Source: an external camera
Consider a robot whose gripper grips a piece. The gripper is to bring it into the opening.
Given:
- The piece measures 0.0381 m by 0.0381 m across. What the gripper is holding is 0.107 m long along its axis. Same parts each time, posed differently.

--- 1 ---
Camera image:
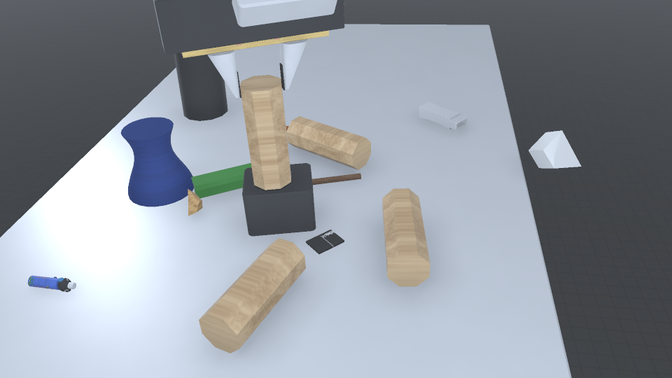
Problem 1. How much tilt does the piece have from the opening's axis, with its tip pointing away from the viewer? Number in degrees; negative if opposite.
0
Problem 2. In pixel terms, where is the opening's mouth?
[272, 180]

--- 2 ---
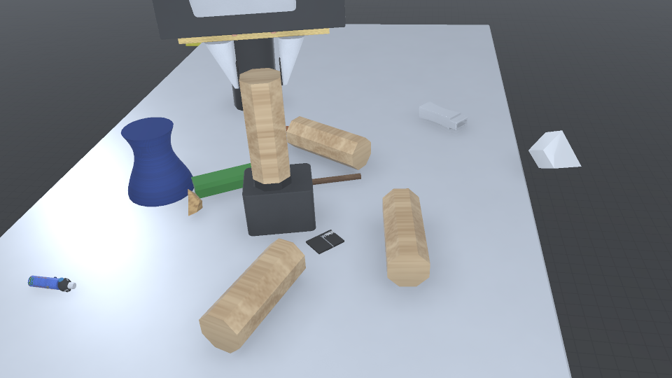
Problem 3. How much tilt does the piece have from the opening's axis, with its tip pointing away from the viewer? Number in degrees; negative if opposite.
0
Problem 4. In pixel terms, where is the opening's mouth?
[272, 180]

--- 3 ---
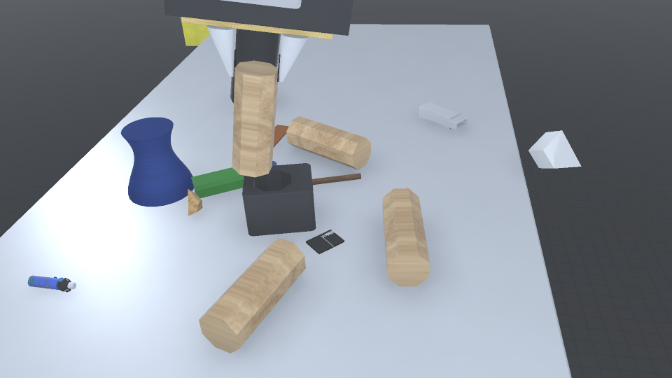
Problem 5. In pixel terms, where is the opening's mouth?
[272, 180]

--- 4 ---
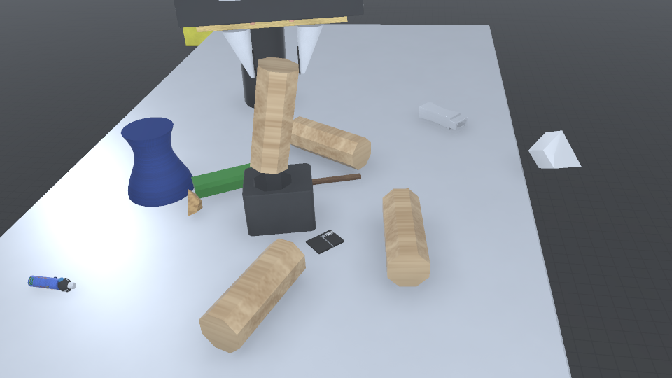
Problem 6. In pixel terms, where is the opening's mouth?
[272, 180]

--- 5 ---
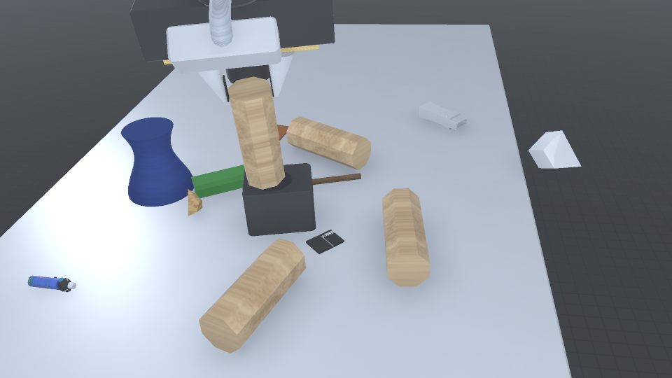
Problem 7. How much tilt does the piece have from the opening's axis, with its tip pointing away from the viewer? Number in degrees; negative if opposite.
10
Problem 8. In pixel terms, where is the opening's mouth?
[272, 180]

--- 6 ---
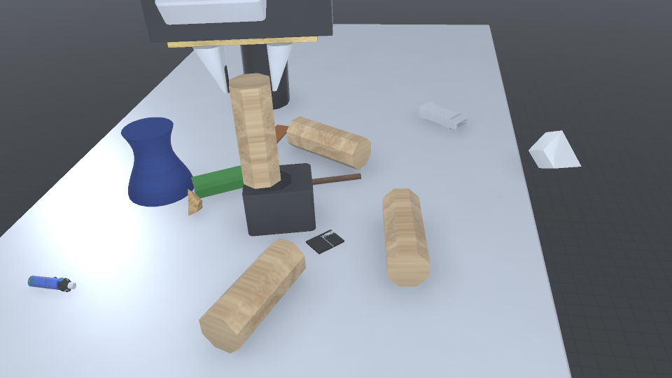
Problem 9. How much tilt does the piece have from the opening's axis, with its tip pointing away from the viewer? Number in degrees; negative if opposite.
0
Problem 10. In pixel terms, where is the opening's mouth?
[272, 180]
